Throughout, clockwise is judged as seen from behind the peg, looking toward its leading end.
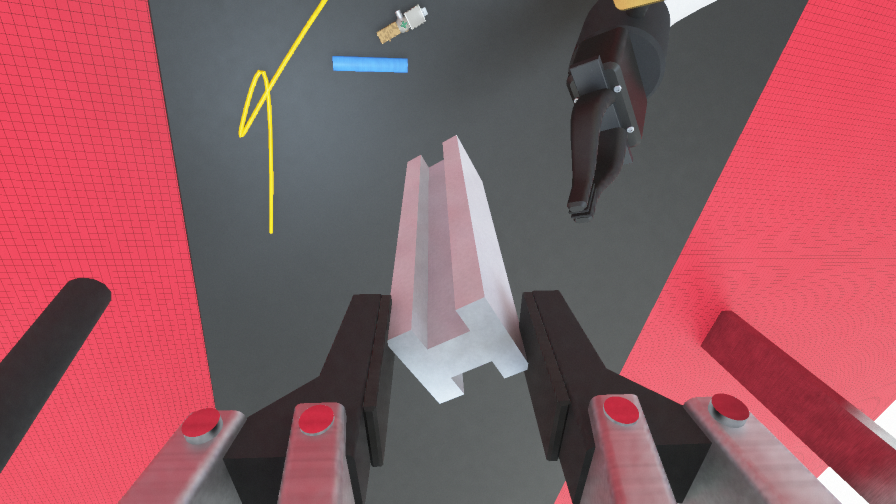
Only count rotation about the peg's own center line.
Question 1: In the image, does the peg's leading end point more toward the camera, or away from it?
Away

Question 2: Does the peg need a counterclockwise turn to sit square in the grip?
No
